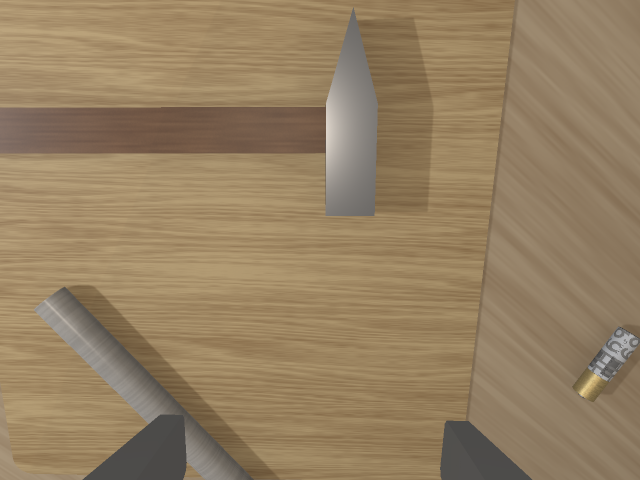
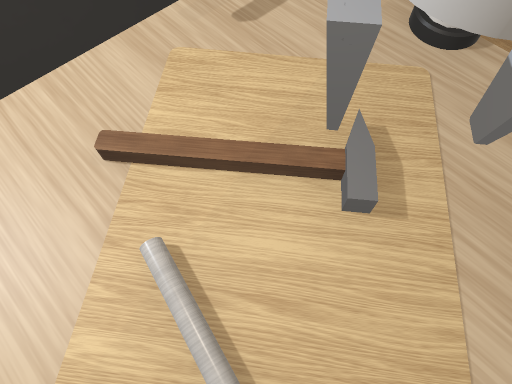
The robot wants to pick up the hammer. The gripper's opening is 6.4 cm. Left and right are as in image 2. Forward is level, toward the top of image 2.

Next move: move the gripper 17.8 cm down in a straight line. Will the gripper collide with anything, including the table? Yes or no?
Yes
